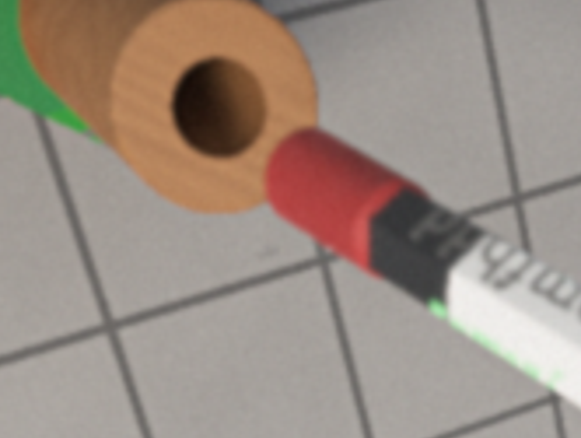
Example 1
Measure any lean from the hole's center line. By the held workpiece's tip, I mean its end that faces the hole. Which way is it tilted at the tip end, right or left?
left

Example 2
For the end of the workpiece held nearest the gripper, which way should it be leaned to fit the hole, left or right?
left

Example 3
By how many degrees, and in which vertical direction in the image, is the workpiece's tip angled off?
8° up
